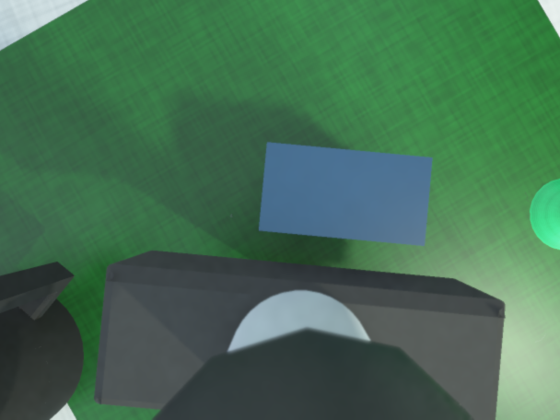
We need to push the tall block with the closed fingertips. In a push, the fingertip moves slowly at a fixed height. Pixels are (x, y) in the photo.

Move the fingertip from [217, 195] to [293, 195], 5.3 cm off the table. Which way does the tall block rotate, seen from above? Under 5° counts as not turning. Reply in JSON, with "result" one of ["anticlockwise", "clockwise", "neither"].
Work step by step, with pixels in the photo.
In the photo, it goes mostly right.
The center of mass is at [333, 195].
The push's line passes through the center of mass.
Pushing right, through the center of mass, slides it with almost no turn.
Answer: {"result": "neither"}
